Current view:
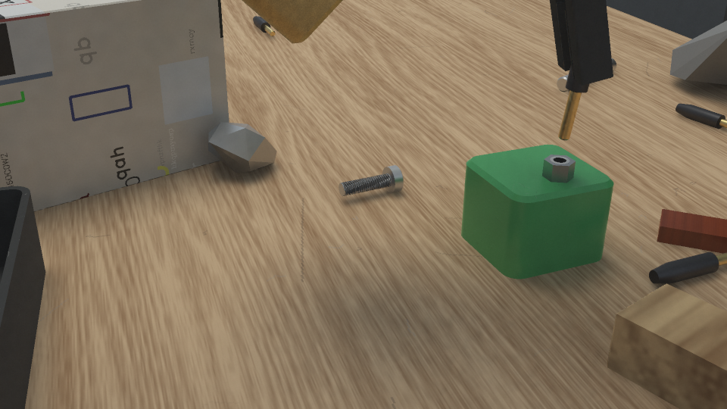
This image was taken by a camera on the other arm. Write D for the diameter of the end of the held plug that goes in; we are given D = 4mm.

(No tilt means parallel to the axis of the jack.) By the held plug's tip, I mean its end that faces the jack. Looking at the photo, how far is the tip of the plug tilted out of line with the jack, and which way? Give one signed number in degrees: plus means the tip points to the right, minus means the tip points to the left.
-7°

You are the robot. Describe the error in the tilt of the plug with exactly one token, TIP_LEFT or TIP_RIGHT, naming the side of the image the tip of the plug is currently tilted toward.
TIP_LEFT

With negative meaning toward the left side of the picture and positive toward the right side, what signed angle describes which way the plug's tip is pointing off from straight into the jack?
-7°
